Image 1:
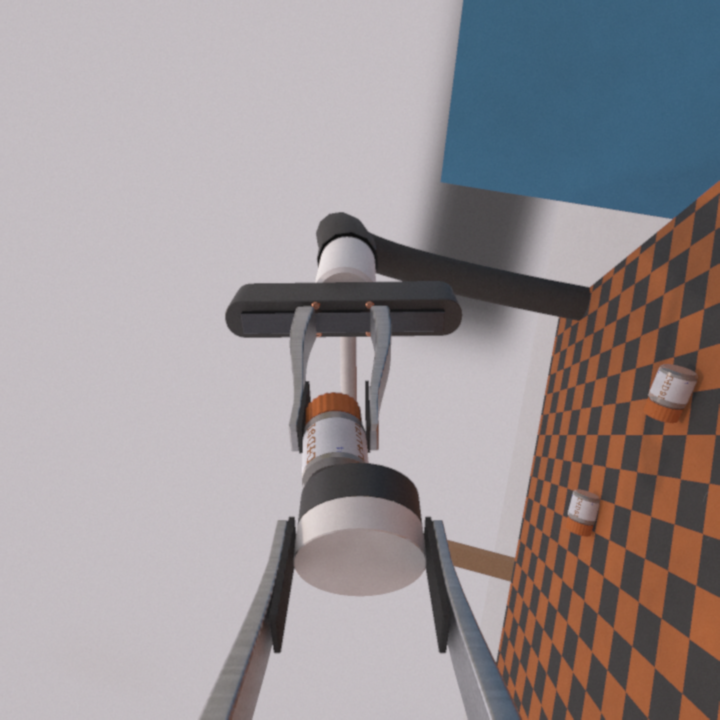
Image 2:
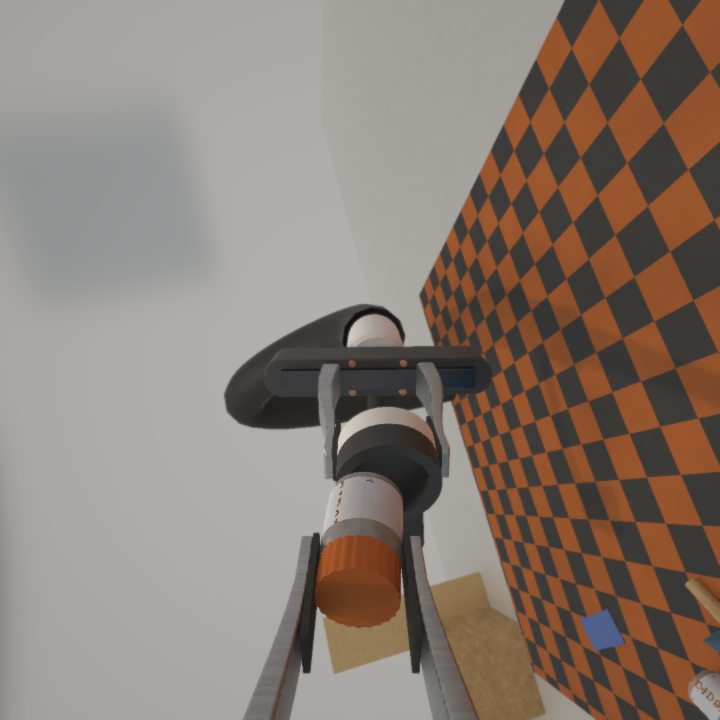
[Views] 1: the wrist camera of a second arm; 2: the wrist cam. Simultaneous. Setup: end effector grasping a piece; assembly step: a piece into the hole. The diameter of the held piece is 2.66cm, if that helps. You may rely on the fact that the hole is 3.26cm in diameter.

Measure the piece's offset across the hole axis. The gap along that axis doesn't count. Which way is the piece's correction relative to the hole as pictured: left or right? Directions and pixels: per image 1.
Right
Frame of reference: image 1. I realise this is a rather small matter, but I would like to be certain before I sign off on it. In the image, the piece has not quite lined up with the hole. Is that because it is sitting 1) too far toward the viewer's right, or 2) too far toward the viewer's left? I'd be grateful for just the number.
2
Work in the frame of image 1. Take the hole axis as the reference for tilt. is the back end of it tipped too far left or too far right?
left
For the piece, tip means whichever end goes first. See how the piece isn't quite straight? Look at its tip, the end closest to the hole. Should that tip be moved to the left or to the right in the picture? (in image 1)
Left
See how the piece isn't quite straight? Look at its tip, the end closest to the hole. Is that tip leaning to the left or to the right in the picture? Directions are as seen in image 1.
Right
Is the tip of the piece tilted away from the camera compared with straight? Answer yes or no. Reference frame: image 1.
no
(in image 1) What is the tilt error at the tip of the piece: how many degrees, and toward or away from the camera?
5° toward the camera
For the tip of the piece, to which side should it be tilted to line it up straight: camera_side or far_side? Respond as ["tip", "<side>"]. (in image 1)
["tip", "far_side"]
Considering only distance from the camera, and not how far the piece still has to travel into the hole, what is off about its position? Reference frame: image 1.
It is too far from the camera
